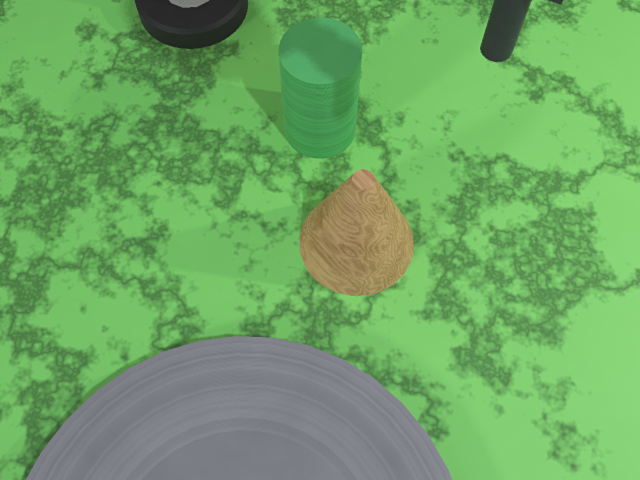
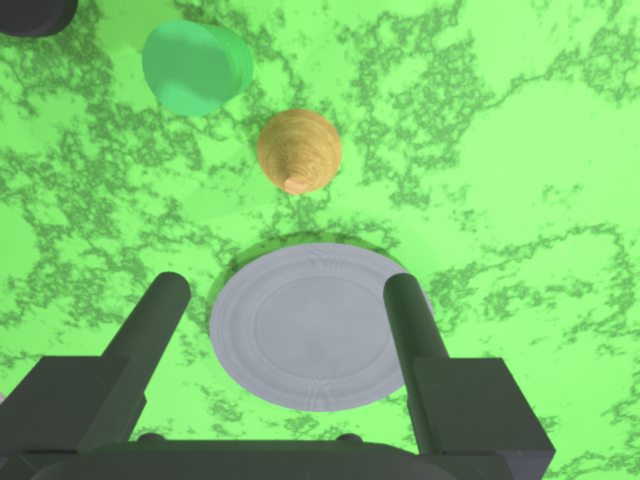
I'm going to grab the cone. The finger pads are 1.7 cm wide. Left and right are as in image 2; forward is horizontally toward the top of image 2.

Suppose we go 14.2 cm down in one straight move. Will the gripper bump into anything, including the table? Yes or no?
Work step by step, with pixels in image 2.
Path of the gripper's tip: [287, 289] to [302, 172]
Height above the table: 22.4 cm to 8.1 cm
Nothing is in the way.
Answer: No
